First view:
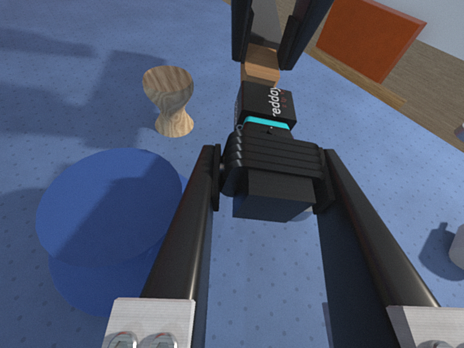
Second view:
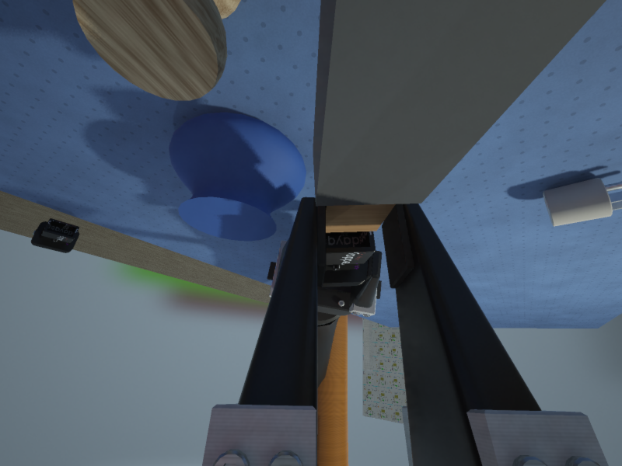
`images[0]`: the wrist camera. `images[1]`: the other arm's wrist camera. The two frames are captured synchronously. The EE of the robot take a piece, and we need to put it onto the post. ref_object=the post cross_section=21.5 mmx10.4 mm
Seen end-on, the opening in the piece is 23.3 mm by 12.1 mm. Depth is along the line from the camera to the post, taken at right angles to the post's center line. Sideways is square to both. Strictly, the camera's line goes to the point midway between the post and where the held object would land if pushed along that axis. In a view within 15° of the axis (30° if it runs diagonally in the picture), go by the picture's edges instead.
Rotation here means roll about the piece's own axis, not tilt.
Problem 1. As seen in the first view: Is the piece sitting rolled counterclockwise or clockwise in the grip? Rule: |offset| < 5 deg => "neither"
Clockwise

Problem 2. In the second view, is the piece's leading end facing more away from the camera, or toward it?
Toward

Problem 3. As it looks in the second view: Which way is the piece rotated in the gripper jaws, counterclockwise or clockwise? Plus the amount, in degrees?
12 deg counterclockwise
